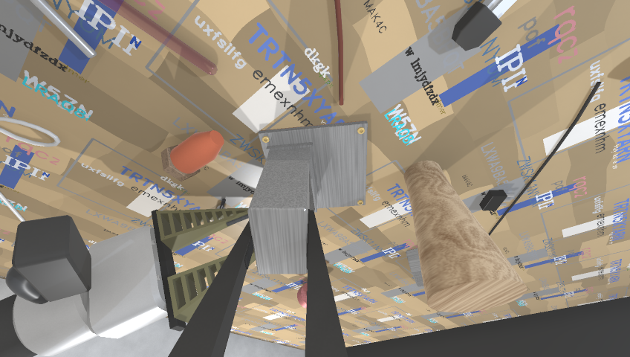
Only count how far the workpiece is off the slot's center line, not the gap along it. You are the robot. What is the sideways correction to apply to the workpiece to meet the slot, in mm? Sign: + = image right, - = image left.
+3.4 mm
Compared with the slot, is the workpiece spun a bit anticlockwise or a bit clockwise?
clockwise
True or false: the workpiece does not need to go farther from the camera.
False
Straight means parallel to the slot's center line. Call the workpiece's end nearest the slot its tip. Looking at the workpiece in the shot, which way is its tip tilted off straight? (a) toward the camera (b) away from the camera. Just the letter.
b
